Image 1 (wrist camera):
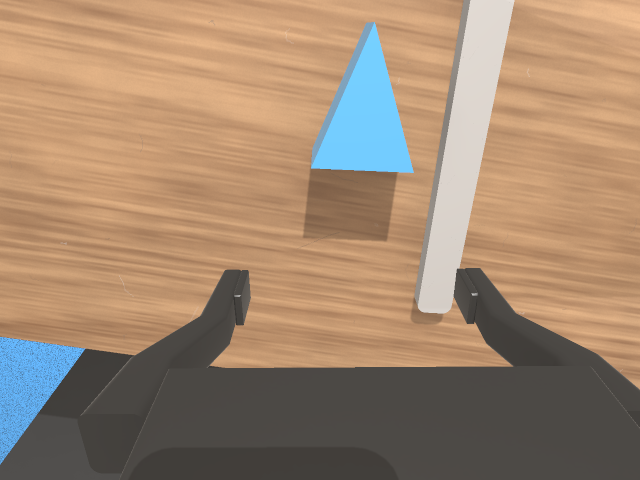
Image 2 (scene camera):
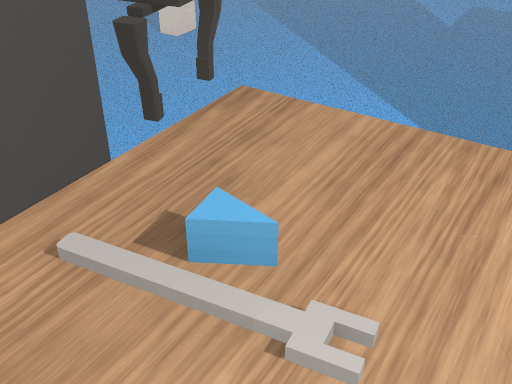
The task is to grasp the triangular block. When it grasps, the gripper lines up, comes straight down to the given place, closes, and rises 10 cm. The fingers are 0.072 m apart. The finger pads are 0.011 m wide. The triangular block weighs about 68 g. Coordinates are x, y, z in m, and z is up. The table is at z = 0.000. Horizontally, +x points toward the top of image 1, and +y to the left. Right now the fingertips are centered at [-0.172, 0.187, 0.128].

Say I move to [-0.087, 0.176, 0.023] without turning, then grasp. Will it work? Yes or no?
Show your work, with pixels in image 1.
Open fingertips: [292, 22] and [441, 20]
Their height above the table: 0.023 m
Way in: clear.
The fingers overlap it by 0.021 m from their tips.
Width at the pads: 0.003 m
Once gripped, the pads press on it about 20° from head-on.
Weight: about 68 g
Center of mass: [362, 117], 0.042 m horizontally from the middle of where it's gripped
The pads can hold that.
Answer: Yes
